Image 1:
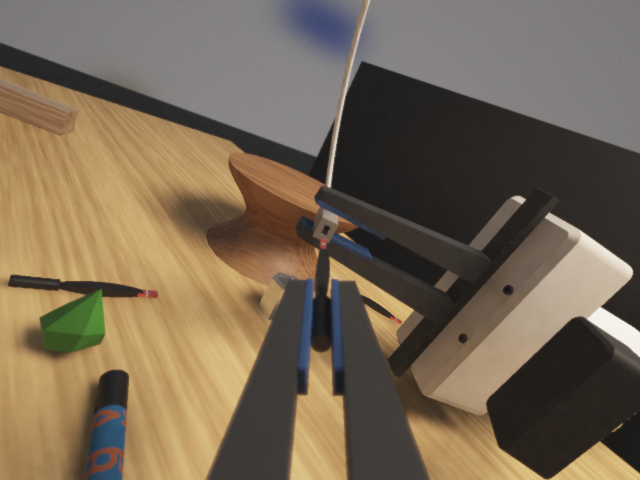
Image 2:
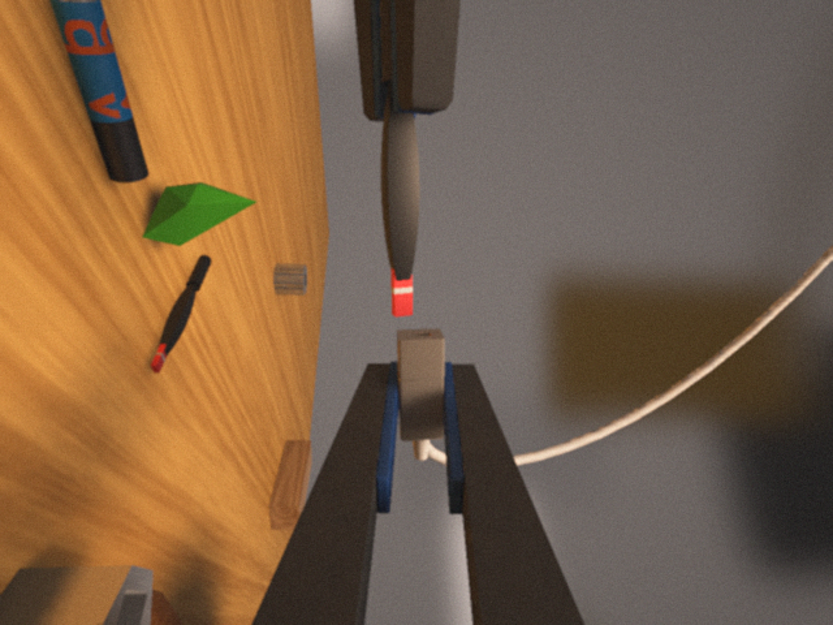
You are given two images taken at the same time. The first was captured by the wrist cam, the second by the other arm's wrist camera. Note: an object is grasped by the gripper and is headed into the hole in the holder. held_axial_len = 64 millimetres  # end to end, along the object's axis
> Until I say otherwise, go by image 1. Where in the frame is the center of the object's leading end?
[322, 242]

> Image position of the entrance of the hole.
[325, 230]

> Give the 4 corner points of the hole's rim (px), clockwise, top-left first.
[325, 224], [330, 227], [325, 236], [320, 233]

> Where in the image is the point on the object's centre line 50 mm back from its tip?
[321, 311]

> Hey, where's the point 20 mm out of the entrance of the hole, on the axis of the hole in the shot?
[325, 250]

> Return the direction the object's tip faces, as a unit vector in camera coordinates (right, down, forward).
[0.01, -0.40, 0.92]

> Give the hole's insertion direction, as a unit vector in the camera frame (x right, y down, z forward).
[0.01, -0.40, 0.92]

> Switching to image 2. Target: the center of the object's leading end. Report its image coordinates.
[402, 315]

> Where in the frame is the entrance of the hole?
[419, 334]

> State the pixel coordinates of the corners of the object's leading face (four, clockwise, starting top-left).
[392, 315], [409, 313], [412, 315], [395, 317]

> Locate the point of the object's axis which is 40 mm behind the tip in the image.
[398, 114]

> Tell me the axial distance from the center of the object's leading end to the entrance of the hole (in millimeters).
5 mm

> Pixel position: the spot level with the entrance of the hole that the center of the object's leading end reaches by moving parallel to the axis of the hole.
[402, 335]

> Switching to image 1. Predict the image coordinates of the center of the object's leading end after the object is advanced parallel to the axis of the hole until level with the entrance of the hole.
[322, 238]

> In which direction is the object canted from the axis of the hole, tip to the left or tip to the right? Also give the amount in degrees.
0 degrees

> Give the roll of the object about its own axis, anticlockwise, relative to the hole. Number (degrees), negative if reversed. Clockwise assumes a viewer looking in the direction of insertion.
17

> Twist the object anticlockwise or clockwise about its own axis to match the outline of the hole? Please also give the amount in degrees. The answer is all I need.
clockwise, 17 degrees

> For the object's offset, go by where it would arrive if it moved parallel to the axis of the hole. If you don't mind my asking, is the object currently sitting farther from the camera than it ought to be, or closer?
farther
